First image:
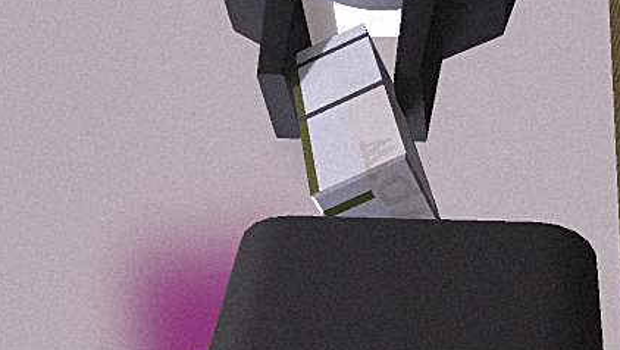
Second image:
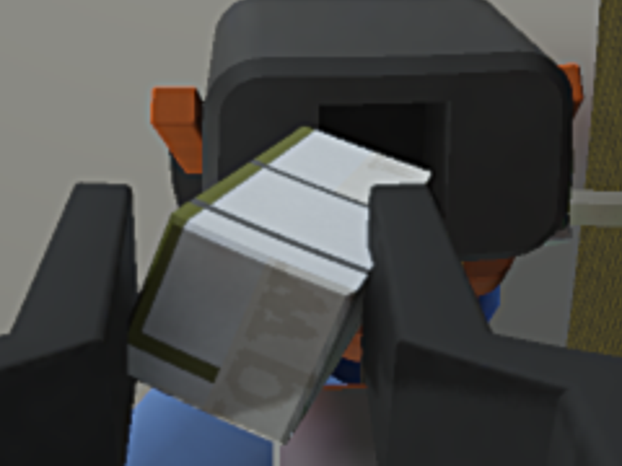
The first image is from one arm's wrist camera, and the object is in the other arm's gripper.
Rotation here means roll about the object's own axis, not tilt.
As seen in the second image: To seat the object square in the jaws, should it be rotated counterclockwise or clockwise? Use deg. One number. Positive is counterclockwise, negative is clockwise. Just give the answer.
20.5
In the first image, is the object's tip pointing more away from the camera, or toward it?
toward
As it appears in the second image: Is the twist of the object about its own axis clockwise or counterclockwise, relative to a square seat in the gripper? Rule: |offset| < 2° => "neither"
clockwise
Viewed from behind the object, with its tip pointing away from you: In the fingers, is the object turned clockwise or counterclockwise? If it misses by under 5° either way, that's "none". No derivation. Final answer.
clockwise
